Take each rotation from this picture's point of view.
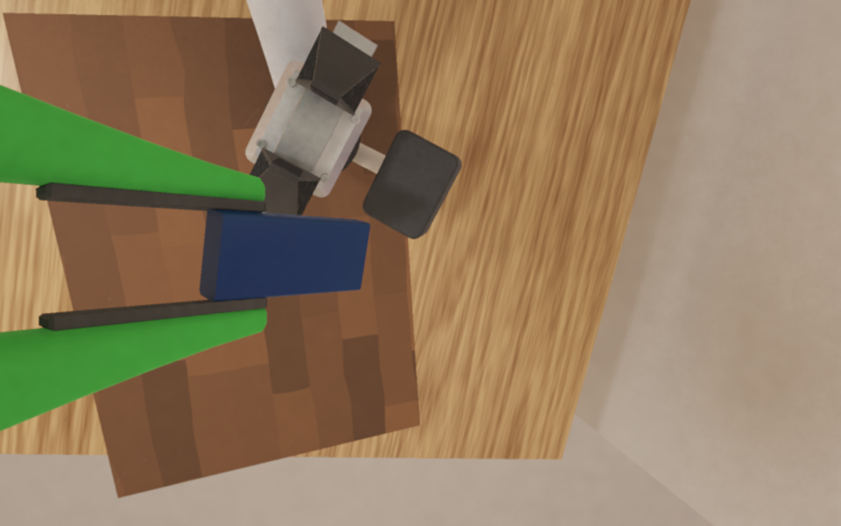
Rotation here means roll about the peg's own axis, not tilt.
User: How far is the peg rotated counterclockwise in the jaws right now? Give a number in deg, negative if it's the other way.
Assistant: -13.0
